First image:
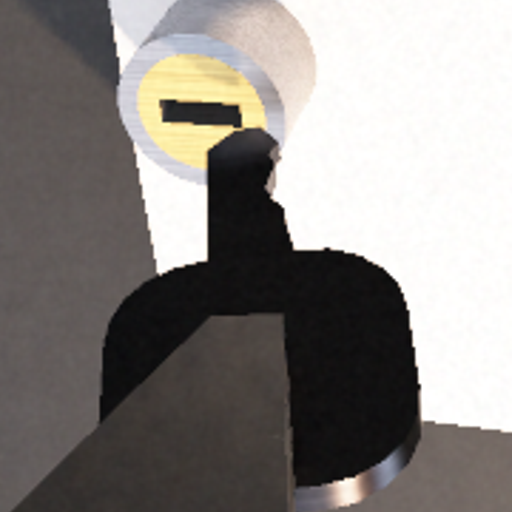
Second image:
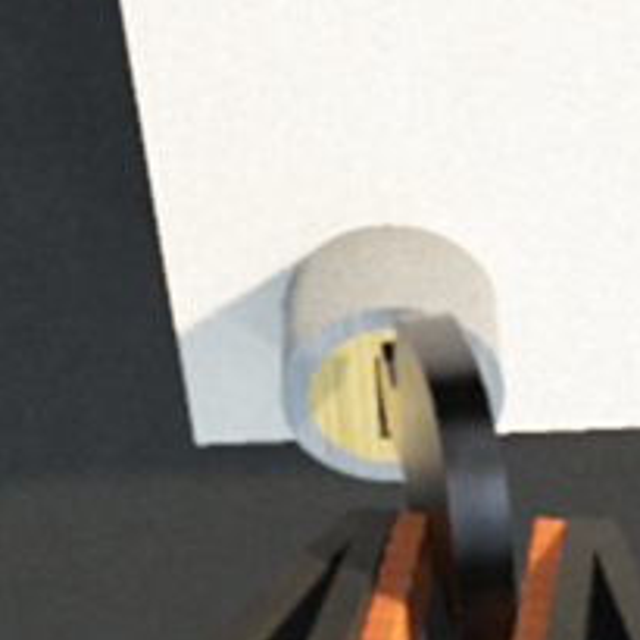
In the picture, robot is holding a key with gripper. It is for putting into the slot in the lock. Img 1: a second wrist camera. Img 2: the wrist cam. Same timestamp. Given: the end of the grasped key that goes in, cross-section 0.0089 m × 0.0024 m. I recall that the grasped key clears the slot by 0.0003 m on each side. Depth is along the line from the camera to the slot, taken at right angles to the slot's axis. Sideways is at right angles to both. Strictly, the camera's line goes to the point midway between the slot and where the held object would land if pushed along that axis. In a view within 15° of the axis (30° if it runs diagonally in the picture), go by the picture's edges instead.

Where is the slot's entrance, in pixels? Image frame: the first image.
(200, 113)
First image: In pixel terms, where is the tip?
(249, 137)
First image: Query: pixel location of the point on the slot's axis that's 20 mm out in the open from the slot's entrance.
(133, 218)
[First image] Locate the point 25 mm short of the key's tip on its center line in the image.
(255, 305)
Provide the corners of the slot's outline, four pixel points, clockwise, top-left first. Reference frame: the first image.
(158, 98), (240, 103), (243, 127), (162, 122)
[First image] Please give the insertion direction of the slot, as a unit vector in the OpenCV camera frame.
[0.22, -0.66, 0.72]
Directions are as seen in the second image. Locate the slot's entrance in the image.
(394, 397)
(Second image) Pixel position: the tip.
(393, 364)
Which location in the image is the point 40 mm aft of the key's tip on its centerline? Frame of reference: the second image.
(470, 582)
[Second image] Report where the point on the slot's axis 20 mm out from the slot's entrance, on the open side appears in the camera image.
(399, 560)
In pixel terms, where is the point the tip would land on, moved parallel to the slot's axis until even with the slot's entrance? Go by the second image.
(392, 335)
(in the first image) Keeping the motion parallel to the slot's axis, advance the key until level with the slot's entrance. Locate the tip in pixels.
(259, 118)
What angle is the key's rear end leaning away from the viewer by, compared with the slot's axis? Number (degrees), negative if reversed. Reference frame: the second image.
-18.5
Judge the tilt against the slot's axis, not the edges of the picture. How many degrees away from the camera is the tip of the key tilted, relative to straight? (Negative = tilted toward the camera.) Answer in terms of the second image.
18.5°
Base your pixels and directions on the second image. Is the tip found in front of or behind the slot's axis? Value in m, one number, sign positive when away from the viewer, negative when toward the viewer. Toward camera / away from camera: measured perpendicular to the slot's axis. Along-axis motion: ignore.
-0.007
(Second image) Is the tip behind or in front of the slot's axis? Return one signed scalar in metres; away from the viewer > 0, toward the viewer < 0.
-0.007
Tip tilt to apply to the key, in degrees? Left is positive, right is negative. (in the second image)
-6.3°
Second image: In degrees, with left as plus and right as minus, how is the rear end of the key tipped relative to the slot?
-6.3°
